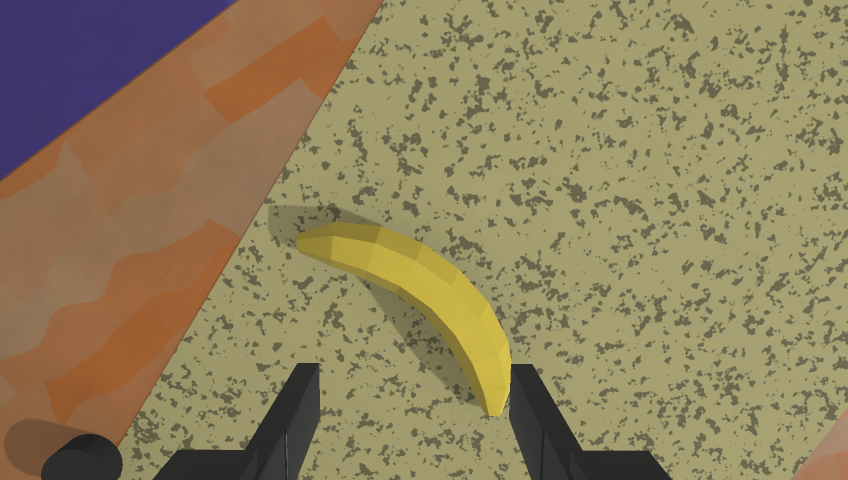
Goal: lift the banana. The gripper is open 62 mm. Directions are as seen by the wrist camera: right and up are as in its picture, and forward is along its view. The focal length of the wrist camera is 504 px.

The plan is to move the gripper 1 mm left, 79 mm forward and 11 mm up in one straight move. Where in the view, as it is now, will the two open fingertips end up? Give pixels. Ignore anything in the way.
(351, 318) and (479, 318)

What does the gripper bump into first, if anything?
Nothing

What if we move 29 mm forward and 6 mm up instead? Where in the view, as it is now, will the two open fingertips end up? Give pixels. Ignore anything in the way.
(335, 351) and (497, 352)

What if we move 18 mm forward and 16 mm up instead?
(330, 332) and (501, 333)

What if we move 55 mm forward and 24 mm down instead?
(346, 407) and (488, 407)

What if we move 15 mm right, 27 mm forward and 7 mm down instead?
(373, 388) and (535, 389)
